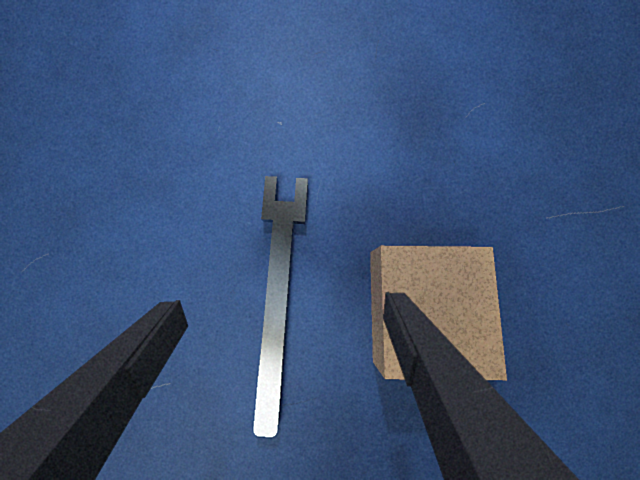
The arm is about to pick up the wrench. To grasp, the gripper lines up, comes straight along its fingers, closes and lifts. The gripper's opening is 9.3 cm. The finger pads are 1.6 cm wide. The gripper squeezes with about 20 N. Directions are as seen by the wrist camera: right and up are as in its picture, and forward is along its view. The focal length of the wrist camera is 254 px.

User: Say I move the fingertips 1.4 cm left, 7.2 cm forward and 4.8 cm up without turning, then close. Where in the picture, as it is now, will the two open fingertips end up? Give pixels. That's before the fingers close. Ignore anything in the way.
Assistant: (217, 220) and (341, 216)

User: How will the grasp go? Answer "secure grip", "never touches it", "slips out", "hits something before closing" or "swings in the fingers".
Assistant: secure grip
